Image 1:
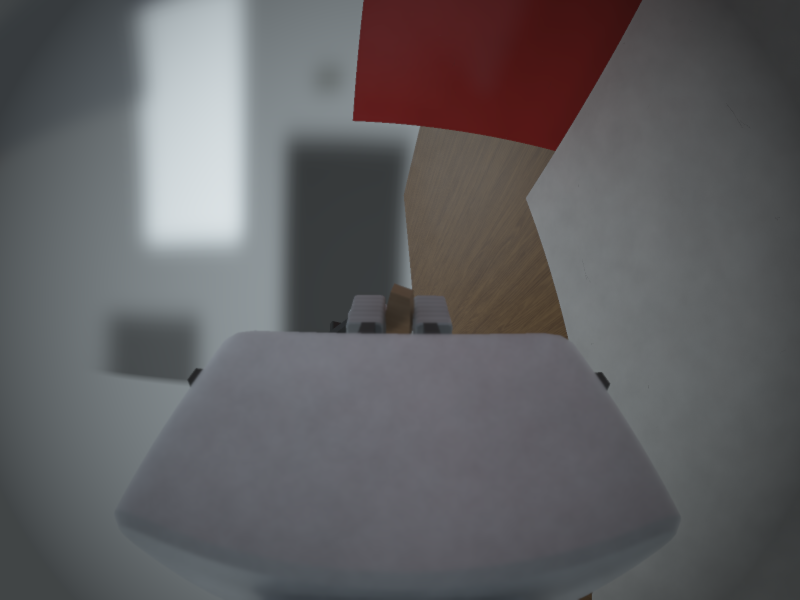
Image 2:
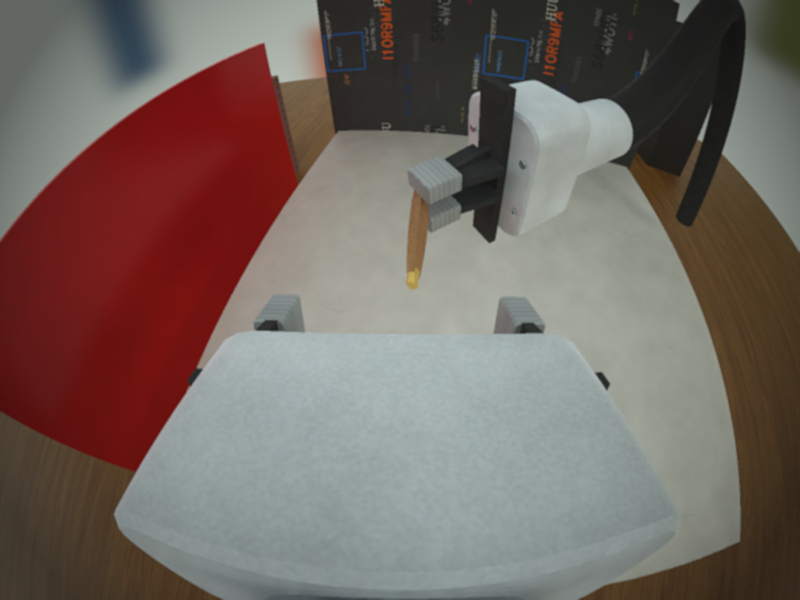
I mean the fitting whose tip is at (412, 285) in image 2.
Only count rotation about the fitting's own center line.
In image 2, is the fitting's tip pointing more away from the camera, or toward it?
toward
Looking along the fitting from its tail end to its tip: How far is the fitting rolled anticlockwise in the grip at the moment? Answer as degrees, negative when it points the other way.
-20
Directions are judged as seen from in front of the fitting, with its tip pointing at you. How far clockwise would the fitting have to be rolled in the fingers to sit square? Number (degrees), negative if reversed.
20
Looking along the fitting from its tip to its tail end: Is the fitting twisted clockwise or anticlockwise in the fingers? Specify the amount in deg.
anticlockwise, 20°
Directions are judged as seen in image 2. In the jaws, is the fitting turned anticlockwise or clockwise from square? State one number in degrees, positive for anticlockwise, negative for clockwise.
20
